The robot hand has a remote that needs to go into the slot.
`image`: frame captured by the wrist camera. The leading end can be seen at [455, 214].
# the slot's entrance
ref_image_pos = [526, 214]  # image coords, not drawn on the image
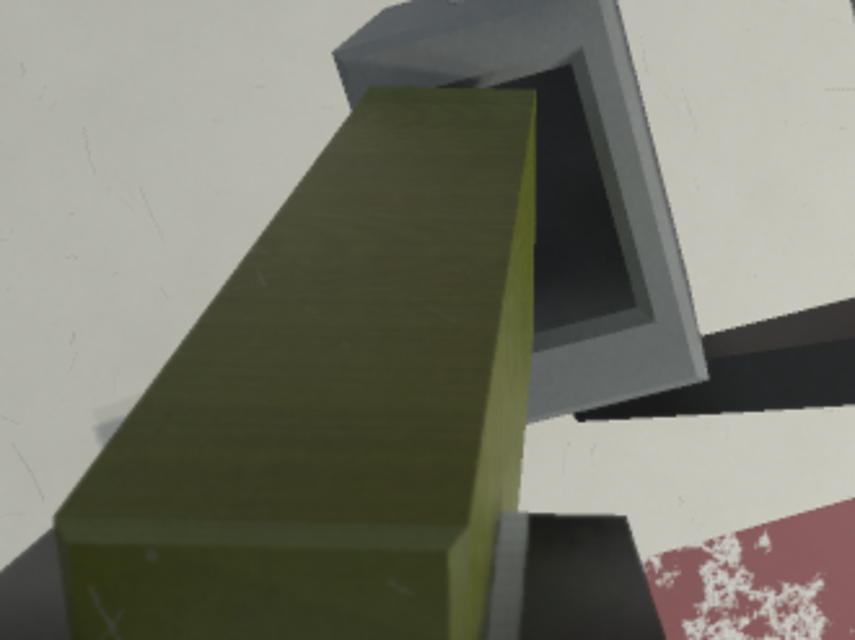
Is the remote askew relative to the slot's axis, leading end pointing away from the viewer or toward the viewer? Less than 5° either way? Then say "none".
none

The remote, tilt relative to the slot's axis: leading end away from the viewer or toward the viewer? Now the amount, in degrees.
toward, 1°

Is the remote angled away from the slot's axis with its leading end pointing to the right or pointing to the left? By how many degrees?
left, 1°

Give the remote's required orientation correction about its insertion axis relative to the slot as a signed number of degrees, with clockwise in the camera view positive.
-17°
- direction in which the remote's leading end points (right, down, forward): [0.02, -0.40, 0.92]
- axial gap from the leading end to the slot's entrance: 0.8 mm
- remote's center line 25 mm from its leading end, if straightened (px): [432, 276]
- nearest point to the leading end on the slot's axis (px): [526, 216]
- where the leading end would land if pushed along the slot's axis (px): [455, 212]
